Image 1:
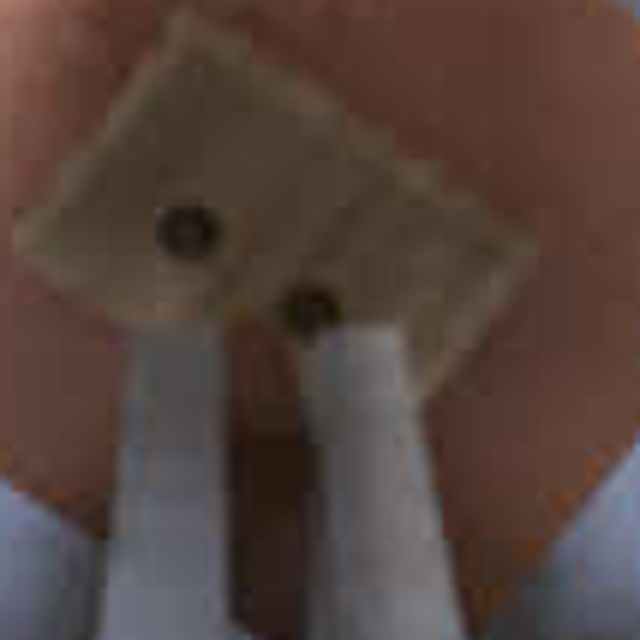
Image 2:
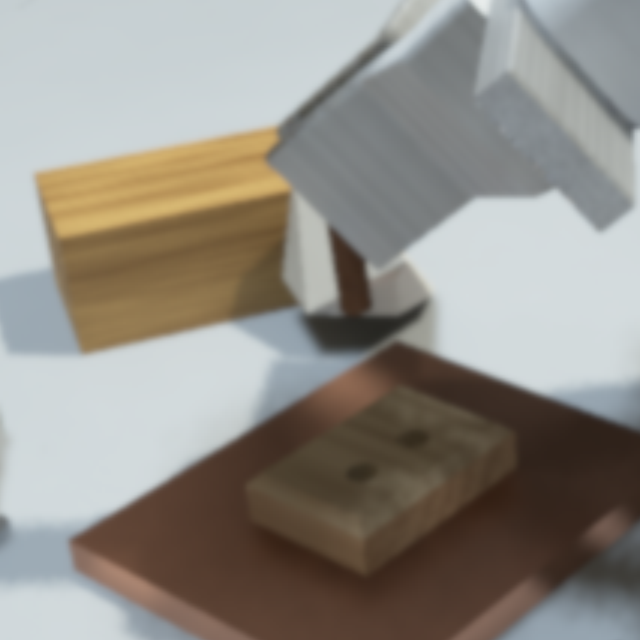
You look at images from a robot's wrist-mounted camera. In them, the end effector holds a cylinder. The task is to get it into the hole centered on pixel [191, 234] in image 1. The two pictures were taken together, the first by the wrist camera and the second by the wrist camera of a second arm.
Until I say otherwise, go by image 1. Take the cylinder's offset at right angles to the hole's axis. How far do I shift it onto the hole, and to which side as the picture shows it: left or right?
4.1 mm to the left
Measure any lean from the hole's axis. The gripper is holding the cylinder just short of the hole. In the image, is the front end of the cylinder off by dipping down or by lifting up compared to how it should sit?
down
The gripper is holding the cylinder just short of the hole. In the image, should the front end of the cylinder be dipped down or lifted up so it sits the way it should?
up
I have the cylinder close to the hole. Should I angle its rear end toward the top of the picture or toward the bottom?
Bottom
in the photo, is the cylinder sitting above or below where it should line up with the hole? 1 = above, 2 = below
2
